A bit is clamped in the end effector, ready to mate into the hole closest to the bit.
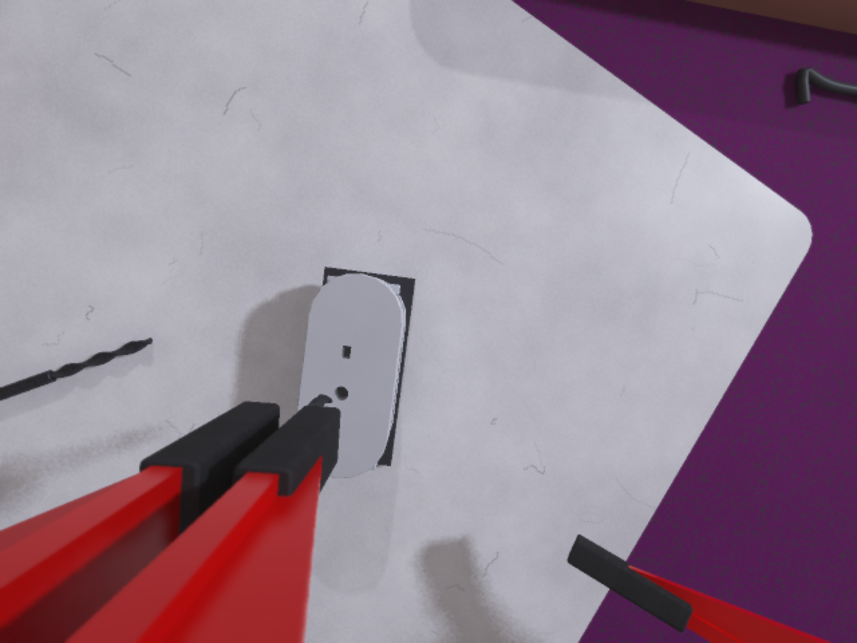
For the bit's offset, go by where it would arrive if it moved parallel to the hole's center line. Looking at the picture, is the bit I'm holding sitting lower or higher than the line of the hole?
higher
